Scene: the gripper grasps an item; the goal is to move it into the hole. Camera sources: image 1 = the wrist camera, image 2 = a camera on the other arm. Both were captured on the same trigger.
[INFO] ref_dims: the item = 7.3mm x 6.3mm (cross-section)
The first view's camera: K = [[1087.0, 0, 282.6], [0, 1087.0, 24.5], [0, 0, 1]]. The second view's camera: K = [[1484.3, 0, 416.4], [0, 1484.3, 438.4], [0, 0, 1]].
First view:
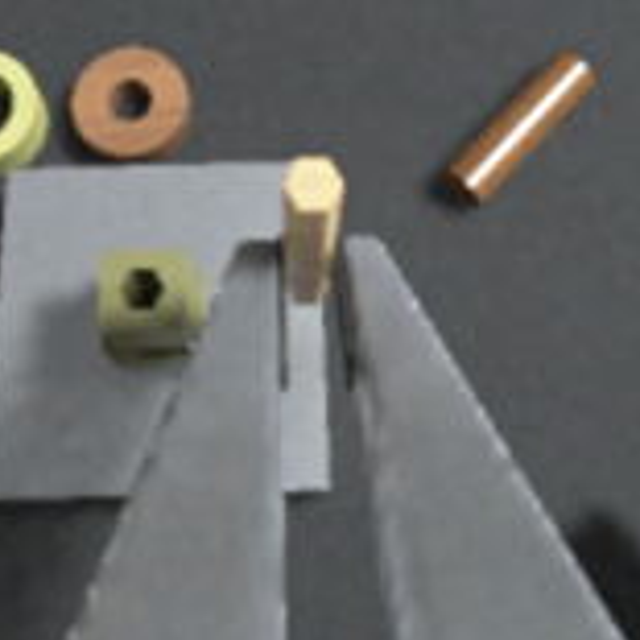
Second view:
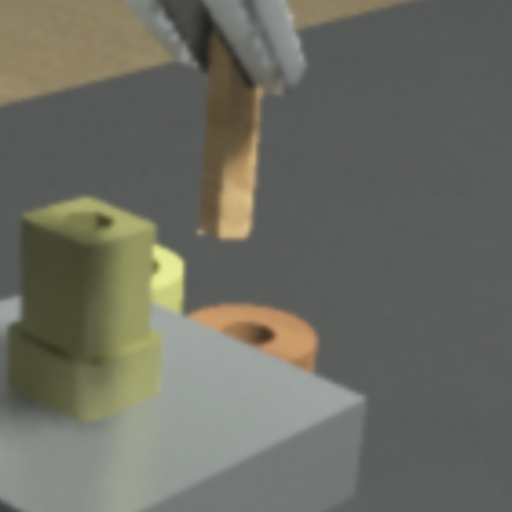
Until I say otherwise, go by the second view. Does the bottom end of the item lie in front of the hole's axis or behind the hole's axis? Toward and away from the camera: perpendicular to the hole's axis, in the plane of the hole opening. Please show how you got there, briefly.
The second view: lower end at x=224, y=231, hole at x=88, y=220
The first view: lower end at x=305, y=287, hole at x=141, y=289
Let g be the gap along the axis, d the offset away from the second view's camera, and s the offset to the right in the second view
s ≈ 19.1 mm
In the second view it looks -0.4 mm out along the axis: 0.93 g + 0.36 d - 0.02 s = -0.4
In the first view it looks -13.7 mm out along the axis: 0.24 g + 0.95 d + 0.22 s = -13.7
Solving: g = 8.1 mm, d = -20.9 mm
=> in front
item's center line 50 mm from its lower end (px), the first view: x=311, y=200
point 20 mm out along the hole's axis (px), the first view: x=126, y=261
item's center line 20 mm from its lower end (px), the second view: x=234, y=87
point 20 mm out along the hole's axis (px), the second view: x=92, y=88
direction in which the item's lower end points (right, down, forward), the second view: [-0.13, 0.87, 0.47]
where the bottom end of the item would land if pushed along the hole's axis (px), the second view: x=220, y=285
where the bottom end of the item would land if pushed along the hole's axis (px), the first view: x=304, y=297
